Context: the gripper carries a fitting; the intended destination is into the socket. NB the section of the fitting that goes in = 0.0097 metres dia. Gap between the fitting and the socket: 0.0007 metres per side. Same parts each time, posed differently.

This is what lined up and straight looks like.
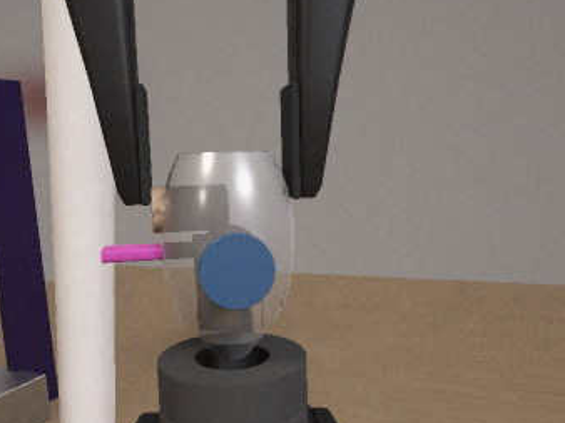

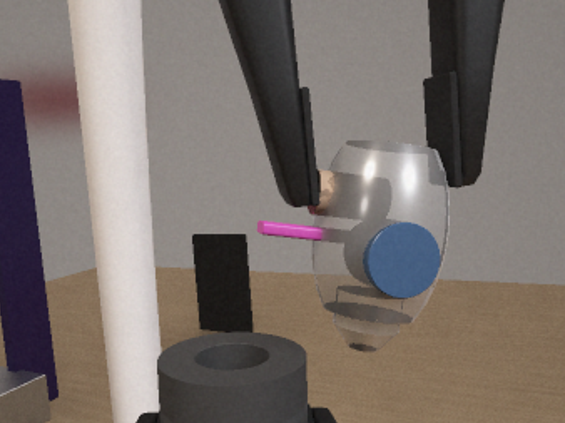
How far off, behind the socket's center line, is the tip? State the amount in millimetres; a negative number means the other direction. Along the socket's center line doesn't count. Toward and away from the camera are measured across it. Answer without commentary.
+2
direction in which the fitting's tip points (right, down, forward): [-0.12, 0.99, 0.06]

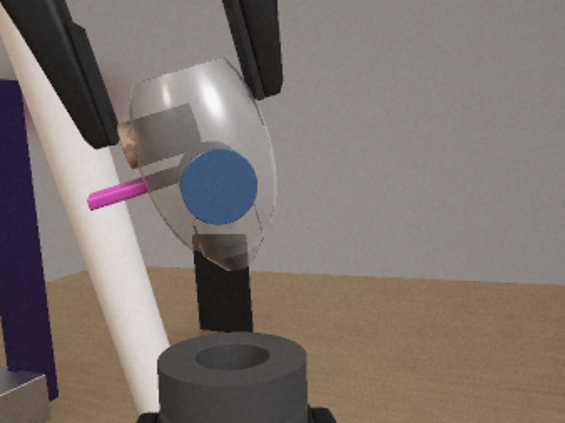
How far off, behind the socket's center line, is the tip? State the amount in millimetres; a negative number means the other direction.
+4
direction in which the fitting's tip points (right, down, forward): [0.28, 0.92, 0.29]
